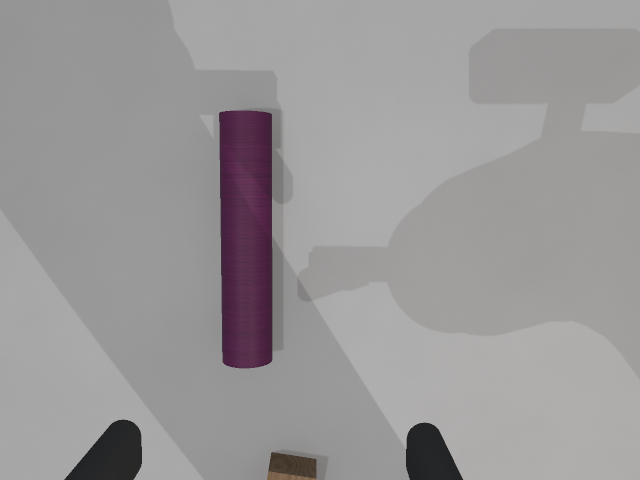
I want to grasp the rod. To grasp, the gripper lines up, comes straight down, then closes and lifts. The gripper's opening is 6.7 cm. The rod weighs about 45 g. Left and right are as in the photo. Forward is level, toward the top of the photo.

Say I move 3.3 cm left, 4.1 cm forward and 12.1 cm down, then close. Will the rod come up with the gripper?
Yes

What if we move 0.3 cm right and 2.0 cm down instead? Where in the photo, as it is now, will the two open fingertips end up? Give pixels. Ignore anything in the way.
(174, 413) and (403, 415)

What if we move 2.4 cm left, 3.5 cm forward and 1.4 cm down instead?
(65, 300) and (311, 303)

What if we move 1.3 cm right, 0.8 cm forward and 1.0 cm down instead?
(202, 402) and (449, 405)

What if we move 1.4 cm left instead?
(86, 448) and (350, 451)

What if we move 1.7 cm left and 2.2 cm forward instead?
(72, 362) and (341, 365)
